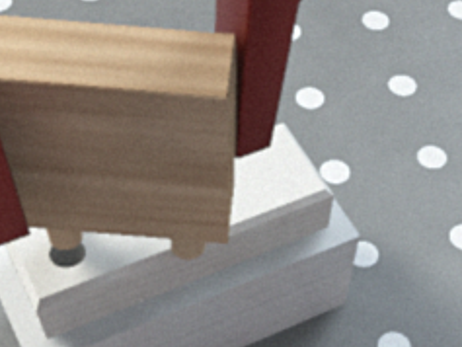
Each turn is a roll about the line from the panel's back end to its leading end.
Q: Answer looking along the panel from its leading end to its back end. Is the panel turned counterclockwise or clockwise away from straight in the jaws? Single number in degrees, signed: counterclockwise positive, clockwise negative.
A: 31
